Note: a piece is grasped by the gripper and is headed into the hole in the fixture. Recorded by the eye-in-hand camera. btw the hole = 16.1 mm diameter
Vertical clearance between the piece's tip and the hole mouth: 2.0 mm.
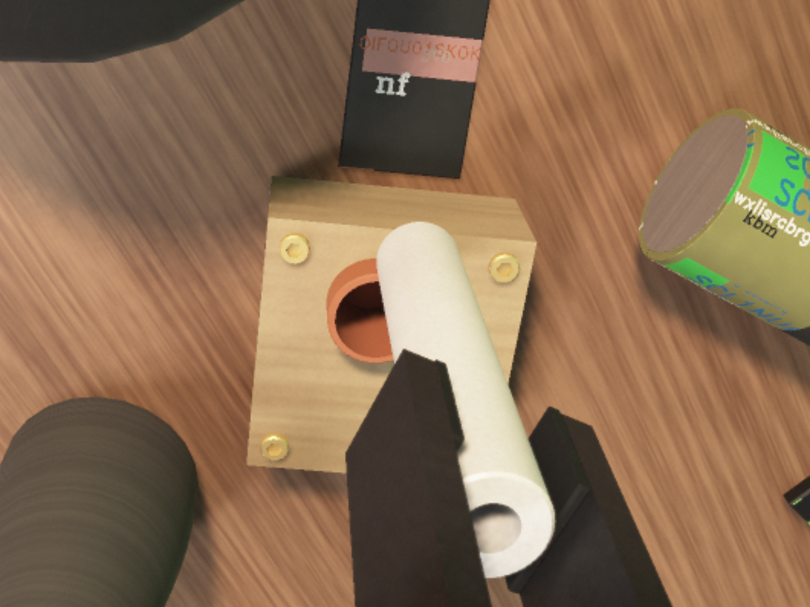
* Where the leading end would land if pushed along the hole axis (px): (416, 256)
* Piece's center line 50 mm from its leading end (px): (453, 391)
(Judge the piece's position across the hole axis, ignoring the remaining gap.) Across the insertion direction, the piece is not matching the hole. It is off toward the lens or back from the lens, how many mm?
Toward the lens, 11.3 mm.
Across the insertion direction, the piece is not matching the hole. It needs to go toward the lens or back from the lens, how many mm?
Back from the lens, 11.3 mm.
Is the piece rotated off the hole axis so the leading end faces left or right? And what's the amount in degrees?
Left, 1°
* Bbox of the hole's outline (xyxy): [335, 281, 419, 357]
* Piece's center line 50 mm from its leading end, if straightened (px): (449, 393)
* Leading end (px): (417, 261)
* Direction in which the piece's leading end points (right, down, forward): [-0.02, -0.45, 0.90]
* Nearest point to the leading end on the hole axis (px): (377, 324)
